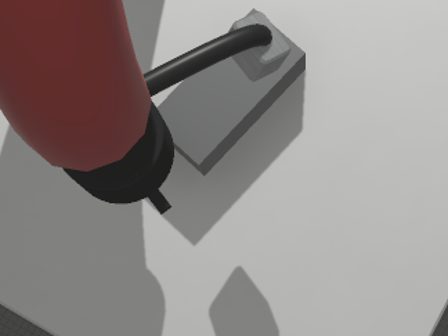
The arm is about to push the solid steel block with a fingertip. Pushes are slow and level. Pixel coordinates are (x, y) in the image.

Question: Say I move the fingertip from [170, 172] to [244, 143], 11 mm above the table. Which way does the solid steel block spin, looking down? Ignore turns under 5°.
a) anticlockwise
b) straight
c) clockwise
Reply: a
